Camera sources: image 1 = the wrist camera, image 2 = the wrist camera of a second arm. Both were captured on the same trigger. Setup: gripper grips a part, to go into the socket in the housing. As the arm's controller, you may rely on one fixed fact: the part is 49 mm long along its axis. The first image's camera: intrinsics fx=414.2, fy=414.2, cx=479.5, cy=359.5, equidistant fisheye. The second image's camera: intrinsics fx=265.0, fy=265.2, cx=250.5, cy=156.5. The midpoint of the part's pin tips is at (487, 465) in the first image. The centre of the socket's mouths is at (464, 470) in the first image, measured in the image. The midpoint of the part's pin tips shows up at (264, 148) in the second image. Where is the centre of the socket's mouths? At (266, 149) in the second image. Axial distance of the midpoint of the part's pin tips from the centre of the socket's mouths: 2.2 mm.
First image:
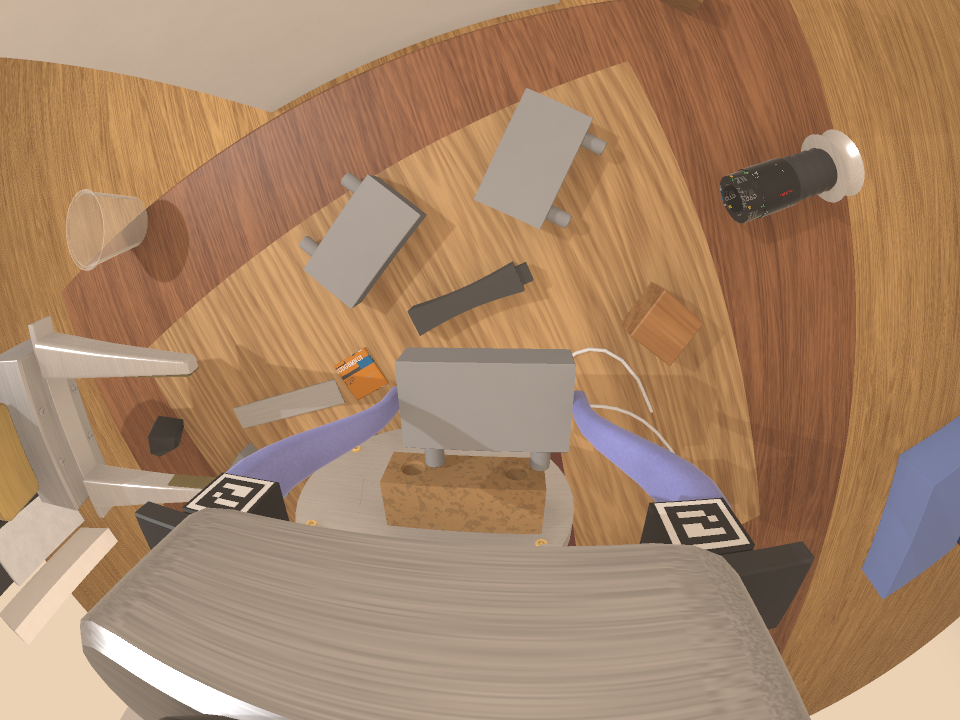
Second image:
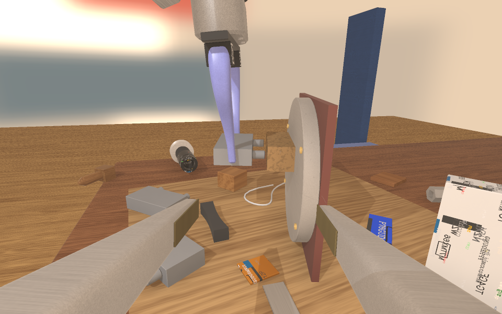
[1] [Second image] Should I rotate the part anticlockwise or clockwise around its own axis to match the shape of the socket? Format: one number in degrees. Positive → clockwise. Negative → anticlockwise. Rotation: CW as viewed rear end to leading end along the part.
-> -1
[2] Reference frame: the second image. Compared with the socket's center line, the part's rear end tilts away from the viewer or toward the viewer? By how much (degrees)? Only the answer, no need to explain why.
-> 1° toward
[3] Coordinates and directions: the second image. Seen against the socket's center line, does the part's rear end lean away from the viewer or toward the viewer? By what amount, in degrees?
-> 1° toward
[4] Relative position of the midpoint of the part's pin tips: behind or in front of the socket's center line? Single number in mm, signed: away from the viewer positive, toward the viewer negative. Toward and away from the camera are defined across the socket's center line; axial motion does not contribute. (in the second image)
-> 9.6
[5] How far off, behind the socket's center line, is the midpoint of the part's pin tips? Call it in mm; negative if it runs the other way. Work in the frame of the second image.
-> 9.6
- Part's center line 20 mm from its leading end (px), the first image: (486, 424)
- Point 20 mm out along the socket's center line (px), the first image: (463, 430)
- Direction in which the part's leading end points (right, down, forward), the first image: [0.02, 0.94, 0.35]
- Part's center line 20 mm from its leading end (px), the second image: (245, 148)
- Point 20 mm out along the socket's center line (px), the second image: (247, 148)
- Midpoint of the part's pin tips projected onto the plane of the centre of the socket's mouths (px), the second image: (266, 148)
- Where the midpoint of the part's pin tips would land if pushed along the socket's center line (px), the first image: (487, 469)
